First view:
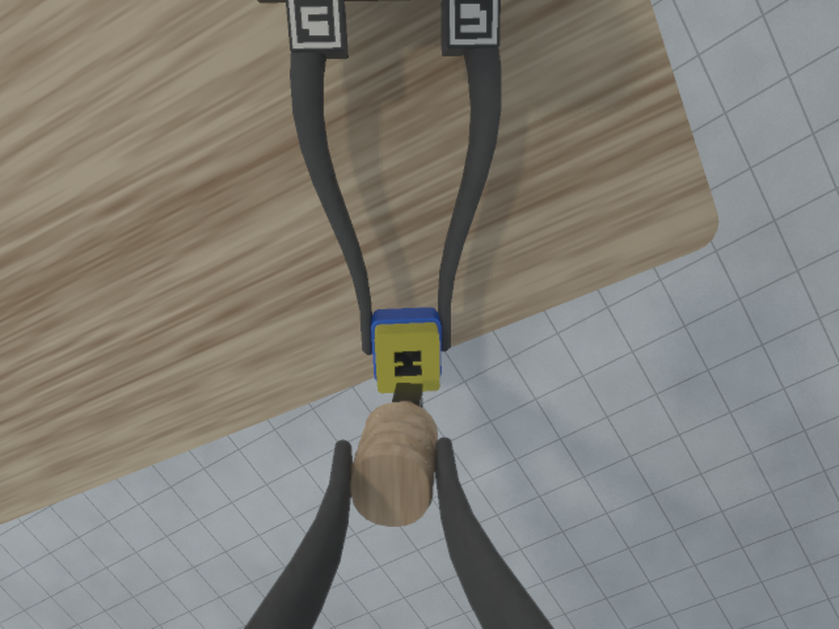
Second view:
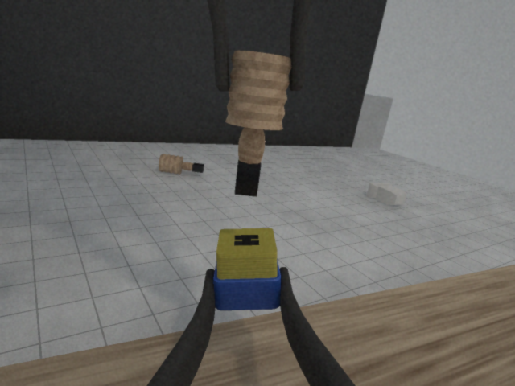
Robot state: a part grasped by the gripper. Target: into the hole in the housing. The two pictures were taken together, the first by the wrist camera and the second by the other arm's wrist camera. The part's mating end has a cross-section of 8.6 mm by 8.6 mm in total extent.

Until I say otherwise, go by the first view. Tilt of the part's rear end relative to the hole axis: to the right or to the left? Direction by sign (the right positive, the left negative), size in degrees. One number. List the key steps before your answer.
Leading end at (410, 394)
30 mm back along its center line: (399, 445)
If it were straight, that would be at (413, 445)
The difference has a component of 14.4 px to the left
At about 3.63 px/mm, that's 14.4 / 3.63 = 4.0 mm
Its rear end leans asin(4.0 / 30) = 8° that way, so its leading end points to the right
So: -8
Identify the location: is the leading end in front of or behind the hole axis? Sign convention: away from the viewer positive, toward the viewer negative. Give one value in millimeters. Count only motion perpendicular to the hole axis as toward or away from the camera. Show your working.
The first view: leading end at (410, 394), hole at (407, 363)
The second view: leading end at (245, 192), hole at (246, 240)
Let g be the gap along the axis, d the offset away from the first view's camera, and s the offset to the right in the first view
s ≈ -0.1 mm
In the first view it looks 9.9 mm out along the axis: 0.42 g + 0.91 d = 9.9
In the second view it looks 18.4 mm out along the axis: 0.9 g + 0.43 d - 0.02 s = 18.4
Solving: g = 19.6 mm, d = 1.9 mm
So: +1.9
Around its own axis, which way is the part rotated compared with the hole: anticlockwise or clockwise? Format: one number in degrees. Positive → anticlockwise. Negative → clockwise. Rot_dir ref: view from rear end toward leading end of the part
-2
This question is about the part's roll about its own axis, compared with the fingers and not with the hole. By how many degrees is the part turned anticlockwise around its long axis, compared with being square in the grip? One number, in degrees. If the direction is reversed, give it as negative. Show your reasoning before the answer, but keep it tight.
Across its leading end, its midline runs from (397, 393) to (422, 394)
Square in the fingers, that would run from (397, 393) to (422, 394)
So it's rolled about 0°
So: 0
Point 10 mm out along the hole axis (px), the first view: (408, 376)
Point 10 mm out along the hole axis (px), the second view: (246, 216)
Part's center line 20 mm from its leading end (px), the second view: (252, 141)
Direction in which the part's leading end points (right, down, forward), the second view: [-0.13, 0.94, 0.30]
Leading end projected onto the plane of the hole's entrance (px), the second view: (246, 238)
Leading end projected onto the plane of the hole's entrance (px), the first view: (408, 368)
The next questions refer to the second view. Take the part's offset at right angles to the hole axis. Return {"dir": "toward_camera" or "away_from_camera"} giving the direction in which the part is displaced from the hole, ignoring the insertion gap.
{"dir": "away_from_camera"}
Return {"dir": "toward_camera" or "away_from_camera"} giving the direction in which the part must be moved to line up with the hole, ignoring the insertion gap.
{"dir": "toward_camera"}
